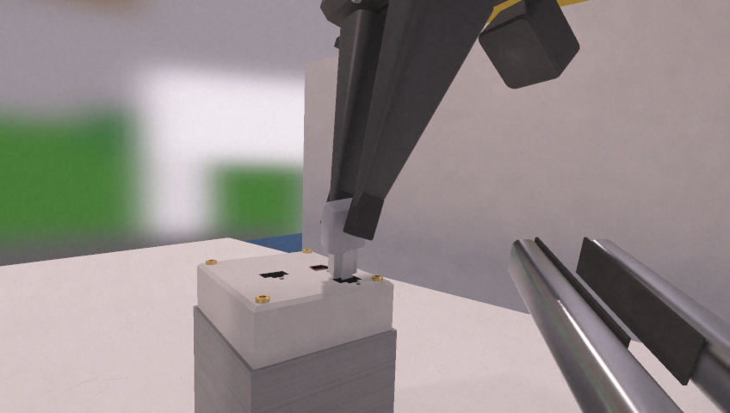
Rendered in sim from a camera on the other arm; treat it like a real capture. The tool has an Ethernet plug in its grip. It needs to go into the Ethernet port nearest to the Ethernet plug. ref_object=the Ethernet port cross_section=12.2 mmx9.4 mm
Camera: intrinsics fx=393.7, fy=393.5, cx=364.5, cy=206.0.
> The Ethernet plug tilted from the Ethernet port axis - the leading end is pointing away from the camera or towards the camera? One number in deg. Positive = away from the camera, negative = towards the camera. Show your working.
If it were straight, the Ethernet plug would be seen about 75° from end-on
It's seen about 53° from end-on
Its rear end leans 75 - 53 = 22° towards the camera, so its leading end points away from the camera
Final answer: 22
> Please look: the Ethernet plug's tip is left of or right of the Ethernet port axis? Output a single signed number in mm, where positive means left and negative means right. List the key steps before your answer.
Leading end at (342, 272), Ethernet port at (346, 279)
Gap along the axis ≈ 2.2 mm
Pushed straight in, it lands at (342, 277)
Its miss has a component of 4.8 px left
Scale that way ≈ 2.18 px/mm
Offset = 4.8 / 2.18 = 2.2 mm
Final answer: 2.2
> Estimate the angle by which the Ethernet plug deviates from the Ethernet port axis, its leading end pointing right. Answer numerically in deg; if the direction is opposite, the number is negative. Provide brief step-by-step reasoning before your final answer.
Leading end at (342, 272)
30 mm back along its center line: (344, 215)
If it were straight, that would be at (344, 208)
The difference has a component of 0.8 px right
At about 2.26 px/mm, that's 0.8 / 2.26 = 0.4 mm
Its rear end leans asin(0.4 / 30) = 1° that way, so its leading end points left
Final answer: -1
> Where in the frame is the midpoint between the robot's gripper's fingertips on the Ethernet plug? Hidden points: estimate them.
(344, 231)
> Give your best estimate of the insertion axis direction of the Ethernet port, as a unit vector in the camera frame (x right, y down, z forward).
[-0.03, 0.99, 0.10]
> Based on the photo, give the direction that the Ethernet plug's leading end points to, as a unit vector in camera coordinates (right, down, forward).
[-0.06, 0.89, 0.45]
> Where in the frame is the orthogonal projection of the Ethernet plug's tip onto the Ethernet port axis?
(347, 274)
